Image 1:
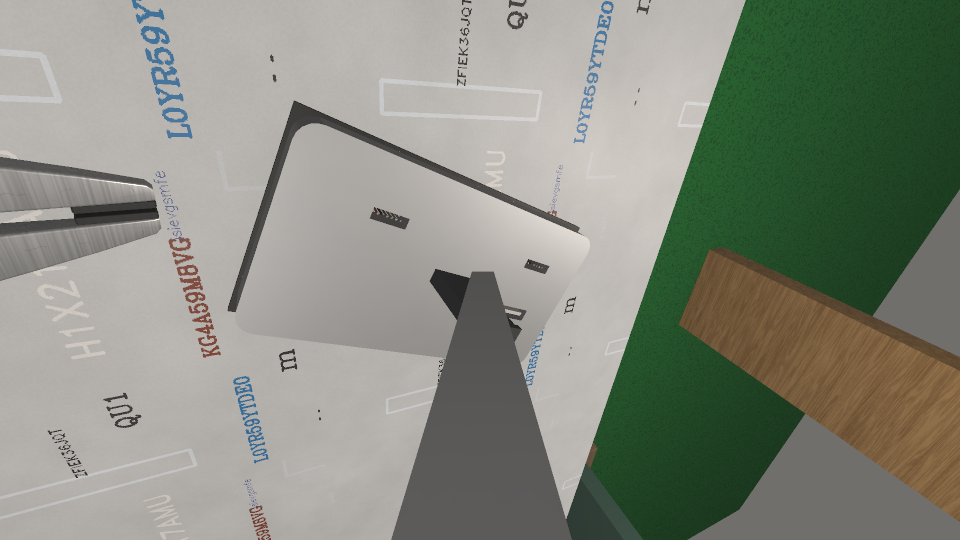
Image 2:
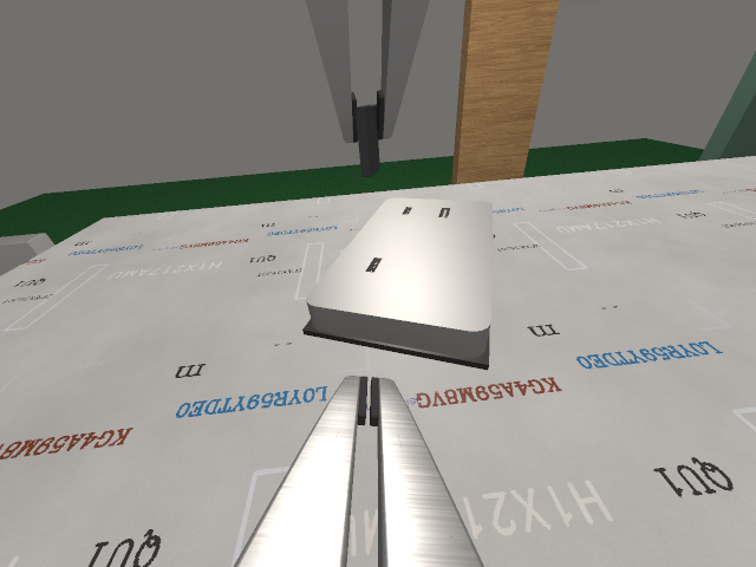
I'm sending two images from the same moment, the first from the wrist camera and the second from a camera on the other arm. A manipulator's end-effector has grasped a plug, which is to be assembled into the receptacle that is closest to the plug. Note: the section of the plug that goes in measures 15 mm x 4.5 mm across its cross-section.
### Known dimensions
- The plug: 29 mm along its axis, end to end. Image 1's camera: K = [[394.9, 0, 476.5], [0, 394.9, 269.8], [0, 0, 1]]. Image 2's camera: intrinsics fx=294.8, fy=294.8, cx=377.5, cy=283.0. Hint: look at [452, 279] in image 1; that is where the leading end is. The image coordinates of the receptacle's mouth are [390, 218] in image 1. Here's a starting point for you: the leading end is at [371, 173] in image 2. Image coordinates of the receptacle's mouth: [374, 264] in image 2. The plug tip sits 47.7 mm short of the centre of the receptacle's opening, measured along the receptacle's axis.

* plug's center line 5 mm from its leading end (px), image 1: [458, 287]
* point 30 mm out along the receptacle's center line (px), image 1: [411, 250]
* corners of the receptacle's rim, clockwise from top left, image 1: [374, 206], [409, 219], [405, 229], [369, 218]
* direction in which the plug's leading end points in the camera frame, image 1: [-0.43, -0.46, 0.77]
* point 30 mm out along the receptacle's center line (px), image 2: [369, 214]
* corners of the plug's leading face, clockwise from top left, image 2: [361, 177], [371, 169], [380, 169], [370, 177]
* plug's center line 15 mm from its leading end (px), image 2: [368, 140]
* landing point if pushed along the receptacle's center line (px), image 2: [377, 257]
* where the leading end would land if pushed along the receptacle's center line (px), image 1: [409, 223]
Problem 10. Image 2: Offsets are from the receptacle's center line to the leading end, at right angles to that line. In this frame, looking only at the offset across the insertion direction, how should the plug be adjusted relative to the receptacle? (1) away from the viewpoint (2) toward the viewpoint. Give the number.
2
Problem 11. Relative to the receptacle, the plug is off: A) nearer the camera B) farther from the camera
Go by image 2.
B
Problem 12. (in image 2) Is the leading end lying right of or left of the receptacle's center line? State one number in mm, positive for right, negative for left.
+2.5
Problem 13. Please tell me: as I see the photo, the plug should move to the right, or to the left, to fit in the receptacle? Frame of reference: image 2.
To the left
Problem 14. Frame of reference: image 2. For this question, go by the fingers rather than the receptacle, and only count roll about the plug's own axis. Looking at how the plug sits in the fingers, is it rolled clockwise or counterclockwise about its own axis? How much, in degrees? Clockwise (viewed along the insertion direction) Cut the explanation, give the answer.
29° clockwise
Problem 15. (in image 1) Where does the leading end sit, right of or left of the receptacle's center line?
right
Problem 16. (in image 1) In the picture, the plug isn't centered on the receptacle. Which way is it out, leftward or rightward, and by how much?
Rightward, 7.8 mm
